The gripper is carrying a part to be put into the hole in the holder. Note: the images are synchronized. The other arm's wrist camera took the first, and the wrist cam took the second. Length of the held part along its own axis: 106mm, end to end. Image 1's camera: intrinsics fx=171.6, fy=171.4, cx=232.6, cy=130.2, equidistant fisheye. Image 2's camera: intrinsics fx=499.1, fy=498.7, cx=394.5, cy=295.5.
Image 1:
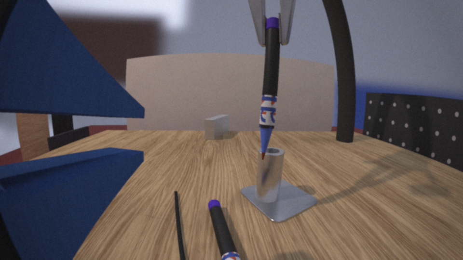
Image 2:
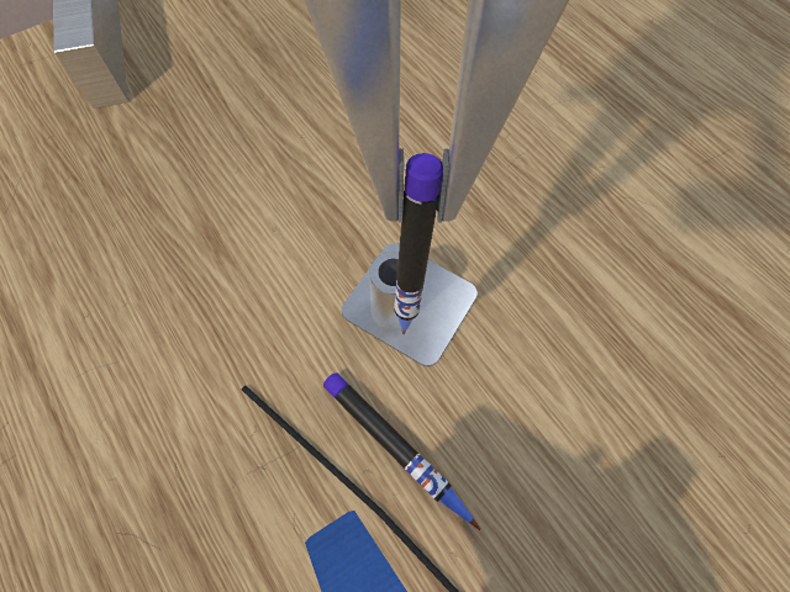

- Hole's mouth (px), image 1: [271, 150]
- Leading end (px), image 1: [262, 159]
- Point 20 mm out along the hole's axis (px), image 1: [273, 128]
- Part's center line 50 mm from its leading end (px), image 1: [270, 89]
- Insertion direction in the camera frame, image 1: [-0.02, 0.98, 0.19]
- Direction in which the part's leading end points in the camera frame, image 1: [-0.09, 0.99, 0.11]
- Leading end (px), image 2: [403, 333]
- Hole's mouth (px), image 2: [393, 272]
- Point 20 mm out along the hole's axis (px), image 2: [394, 252]
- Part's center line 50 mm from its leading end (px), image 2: [411, 274]
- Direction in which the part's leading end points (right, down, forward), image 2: [-0.04, 0.51, 0.86]
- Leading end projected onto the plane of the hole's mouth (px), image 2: [403, 335]
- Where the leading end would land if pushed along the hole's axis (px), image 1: [262, 163]
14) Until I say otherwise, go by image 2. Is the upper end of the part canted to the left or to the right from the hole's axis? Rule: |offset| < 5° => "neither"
neither
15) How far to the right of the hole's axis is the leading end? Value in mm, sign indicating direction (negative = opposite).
7
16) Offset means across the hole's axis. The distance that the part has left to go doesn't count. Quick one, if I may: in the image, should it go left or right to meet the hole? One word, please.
left
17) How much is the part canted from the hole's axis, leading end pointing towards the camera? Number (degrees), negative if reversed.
6.3
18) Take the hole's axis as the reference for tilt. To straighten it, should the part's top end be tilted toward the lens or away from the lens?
Toward the lens, 6.3 degrees.
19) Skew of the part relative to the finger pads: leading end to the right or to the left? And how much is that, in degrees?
Left, 2.4°
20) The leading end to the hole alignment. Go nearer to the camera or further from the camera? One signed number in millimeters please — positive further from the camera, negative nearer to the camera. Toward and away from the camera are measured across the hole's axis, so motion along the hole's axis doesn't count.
33
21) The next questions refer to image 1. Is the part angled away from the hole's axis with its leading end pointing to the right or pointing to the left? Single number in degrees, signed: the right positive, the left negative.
-3.1
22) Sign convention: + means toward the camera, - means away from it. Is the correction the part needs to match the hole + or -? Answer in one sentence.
The correction is -.
